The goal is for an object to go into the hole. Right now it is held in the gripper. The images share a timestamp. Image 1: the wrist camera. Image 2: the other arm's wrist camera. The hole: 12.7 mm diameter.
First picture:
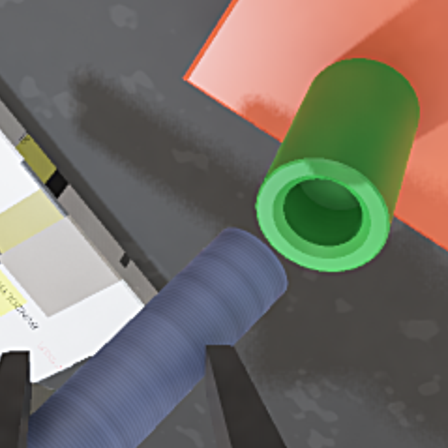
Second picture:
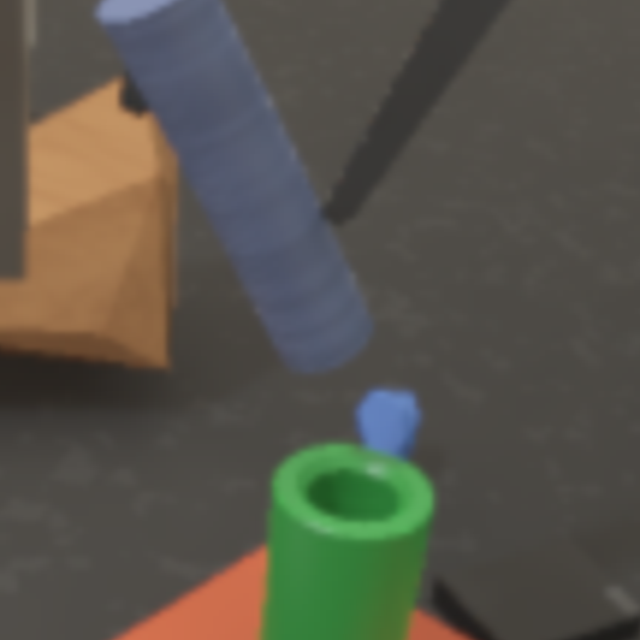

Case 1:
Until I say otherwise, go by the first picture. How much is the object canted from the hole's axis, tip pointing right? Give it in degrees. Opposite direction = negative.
19
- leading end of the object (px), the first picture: (252, 261)
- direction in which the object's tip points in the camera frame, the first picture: [0.69, -0.56, 0.46]
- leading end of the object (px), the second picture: (325, 338)
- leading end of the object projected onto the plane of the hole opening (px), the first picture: (282, 193)
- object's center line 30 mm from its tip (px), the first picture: (111, 403)
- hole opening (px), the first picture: (320, 217)
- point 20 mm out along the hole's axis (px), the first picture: (292, 291)
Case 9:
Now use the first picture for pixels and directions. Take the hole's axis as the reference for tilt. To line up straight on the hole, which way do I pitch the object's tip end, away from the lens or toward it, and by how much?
Away from the lens, 21°
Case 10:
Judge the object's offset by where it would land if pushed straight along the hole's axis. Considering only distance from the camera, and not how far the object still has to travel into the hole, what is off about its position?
It is too close to the camera
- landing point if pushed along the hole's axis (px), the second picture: (312, 465)
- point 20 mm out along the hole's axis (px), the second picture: (372, 352)
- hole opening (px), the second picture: (354, 487)
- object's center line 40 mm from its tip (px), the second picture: (192, 70)
